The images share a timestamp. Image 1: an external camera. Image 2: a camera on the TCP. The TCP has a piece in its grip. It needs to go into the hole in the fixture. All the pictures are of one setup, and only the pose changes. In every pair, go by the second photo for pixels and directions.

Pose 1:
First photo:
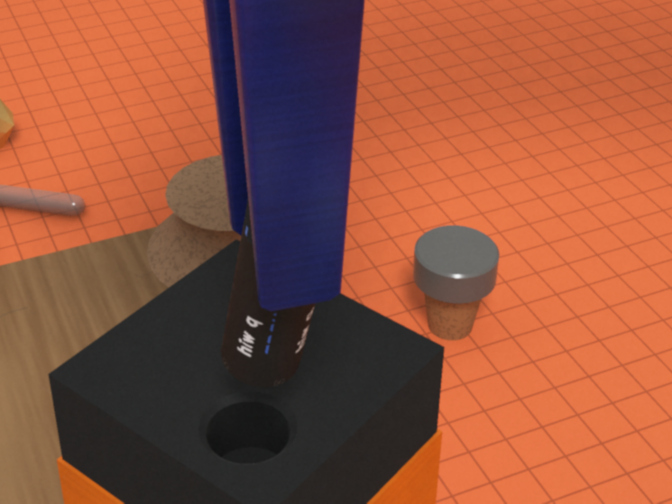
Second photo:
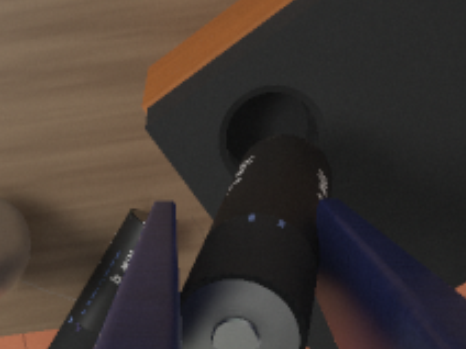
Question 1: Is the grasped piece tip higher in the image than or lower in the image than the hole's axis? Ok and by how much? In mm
4 mm lower
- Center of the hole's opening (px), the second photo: (273, 140)

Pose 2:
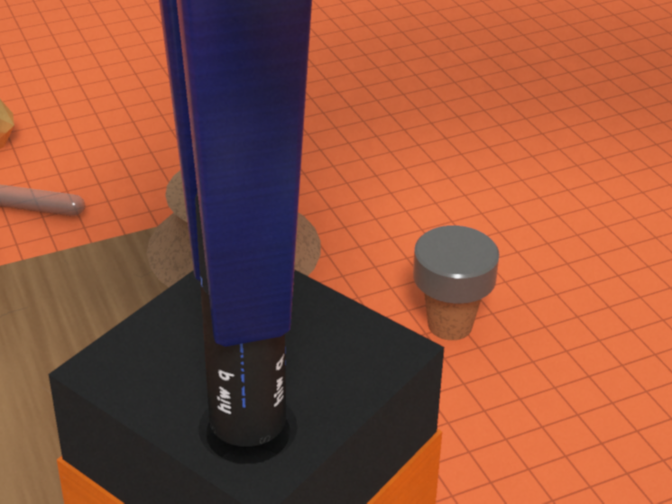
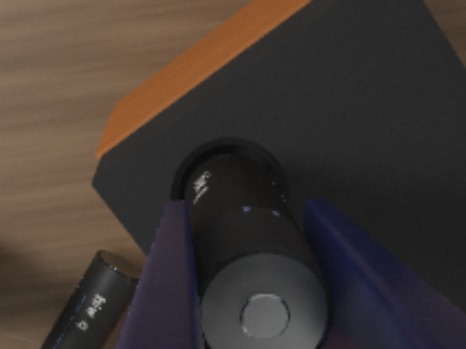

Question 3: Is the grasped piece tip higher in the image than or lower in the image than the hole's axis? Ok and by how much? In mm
0 mm
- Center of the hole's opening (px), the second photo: (229, 196)

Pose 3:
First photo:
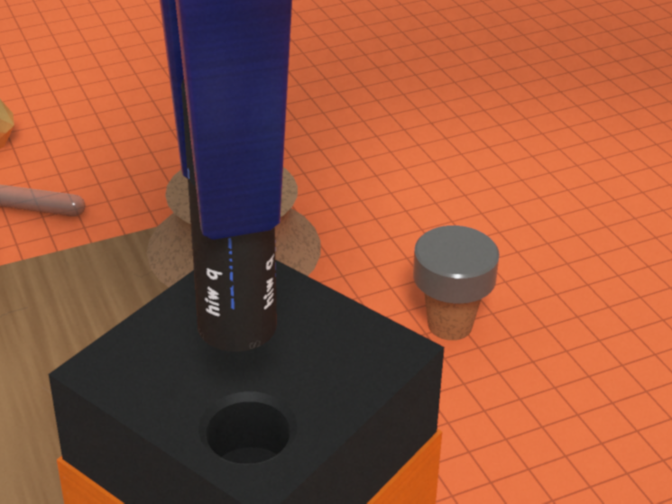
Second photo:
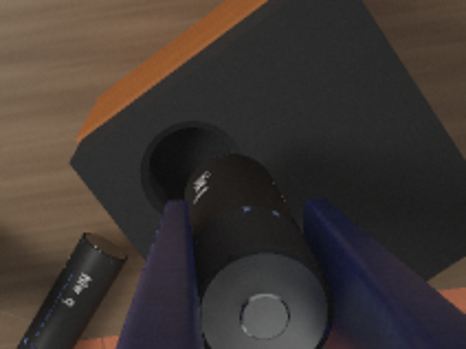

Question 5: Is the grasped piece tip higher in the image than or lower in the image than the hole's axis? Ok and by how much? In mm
0 mm
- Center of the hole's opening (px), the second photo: (192, 173)

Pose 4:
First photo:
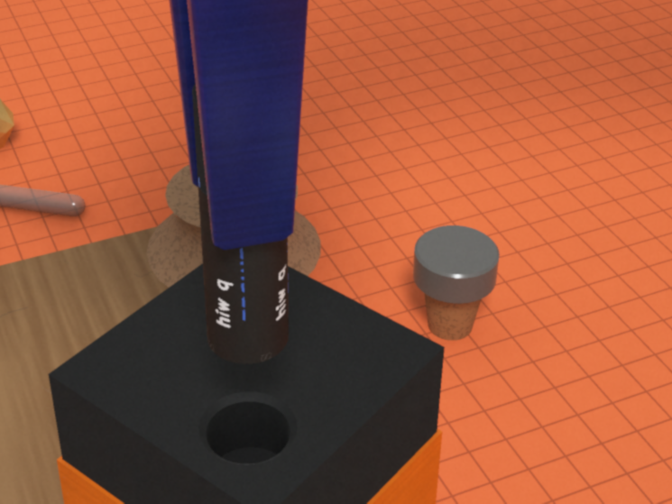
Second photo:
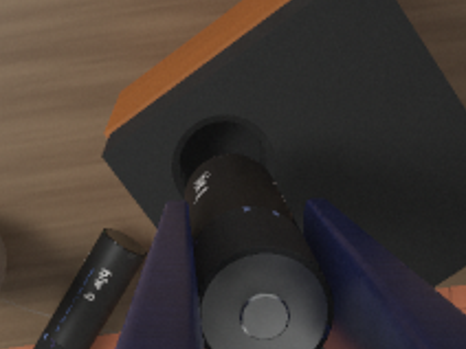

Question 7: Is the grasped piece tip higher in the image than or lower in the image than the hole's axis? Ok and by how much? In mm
1 mm lower
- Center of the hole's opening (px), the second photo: (223, 166)

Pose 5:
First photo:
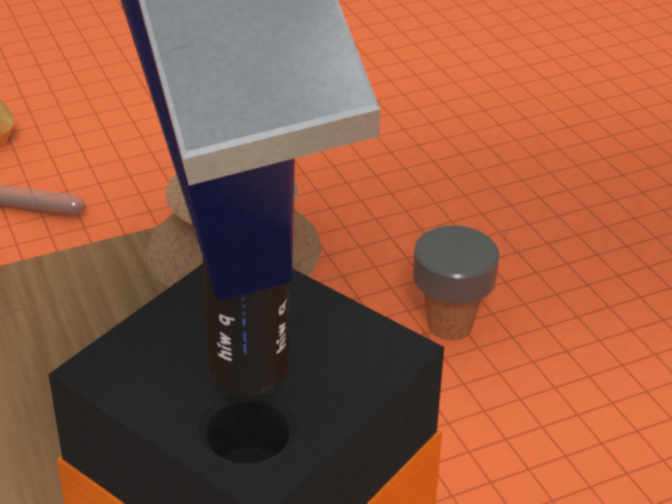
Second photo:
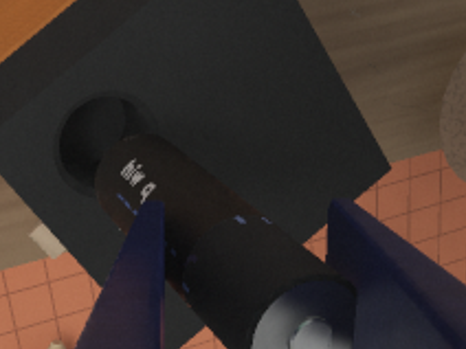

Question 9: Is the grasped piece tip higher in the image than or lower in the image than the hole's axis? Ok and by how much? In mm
1 mm lower
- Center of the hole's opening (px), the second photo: (107, 145)
